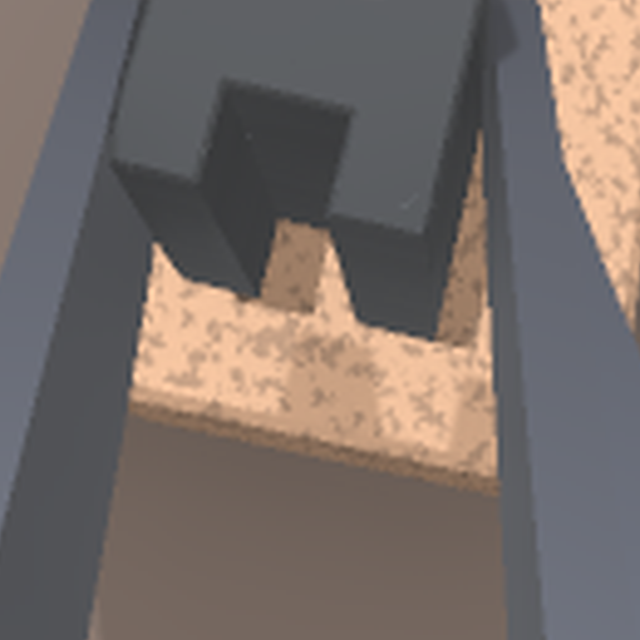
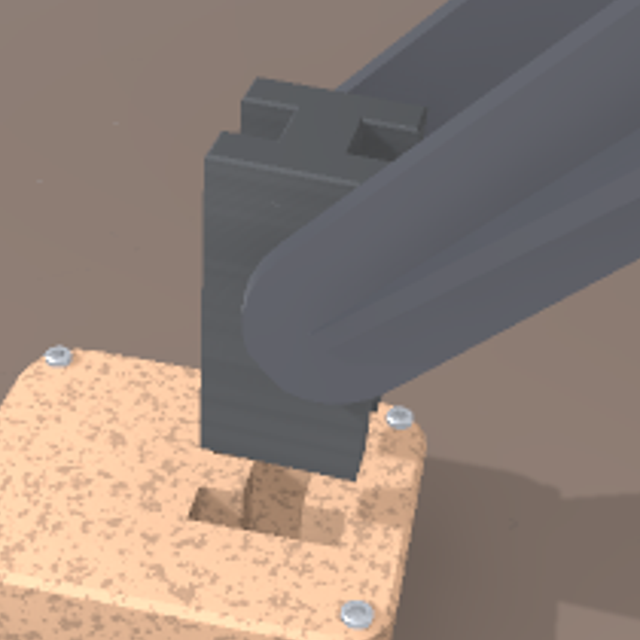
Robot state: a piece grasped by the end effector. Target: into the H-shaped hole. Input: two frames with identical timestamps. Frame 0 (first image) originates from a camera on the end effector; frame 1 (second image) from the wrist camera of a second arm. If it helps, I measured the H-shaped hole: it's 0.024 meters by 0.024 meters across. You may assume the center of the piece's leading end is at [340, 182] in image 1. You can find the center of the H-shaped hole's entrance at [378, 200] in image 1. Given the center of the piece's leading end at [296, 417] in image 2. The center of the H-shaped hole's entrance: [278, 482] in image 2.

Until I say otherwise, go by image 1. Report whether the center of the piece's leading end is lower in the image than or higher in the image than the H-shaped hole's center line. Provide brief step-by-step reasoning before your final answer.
Tip at [340, 182], H-shaped hole at [378, 200]
Gap along the axis ≈ 16.3 mm
Pushed straight in, it lands at [346, 219]
Its miss has a component of 19.2 px toward the bottom of the picture
Scale that way ≈ 10.36 px/mm
Offset = 19.2 / 10.36 = 1.9 mm
Answer: lower

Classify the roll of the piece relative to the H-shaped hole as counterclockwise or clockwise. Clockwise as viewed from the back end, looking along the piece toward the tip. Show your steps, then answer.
Across its tip, its midline runs from [224, 154] to [458, 211]
Matched to the H-shaped hole, that would run from [222, 159] to [459, 206]
So it's rolled about 2° clockwise
Answer: clockwise

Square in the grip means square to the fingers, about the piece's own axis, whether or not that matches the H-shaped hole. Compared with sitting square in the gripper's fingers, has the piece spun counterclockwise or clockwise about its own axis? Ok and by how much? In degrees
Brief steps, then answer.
Across its tip, its midline runs from [224, 154] to [458, 211]
Square in the fingers, that would run from [219, 183] to [461, 181]
So it's rolled about 14° clockwise
Answer: clockwise, 14°
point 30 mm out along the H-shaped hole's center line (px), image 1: [370, 124]
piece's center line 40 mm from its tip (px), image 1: [310, 62]
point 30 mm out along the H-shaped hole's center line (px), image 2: [289, 330]
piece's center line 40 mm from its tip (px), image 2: [317, 177]
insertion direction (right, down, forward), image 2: [-0.07, 0.73, 0.67]
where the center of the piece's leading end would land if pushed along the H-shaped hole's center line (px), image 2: [289, 496]

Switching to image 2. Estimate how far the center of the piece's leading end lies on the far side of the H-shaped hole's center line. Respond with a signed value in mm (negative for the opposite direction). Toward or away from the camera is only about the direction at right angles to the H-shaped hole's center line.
-3.1

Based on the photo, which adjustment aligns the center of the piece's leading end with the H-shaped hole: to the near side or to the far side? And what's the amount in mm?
far side, 3.1 mm
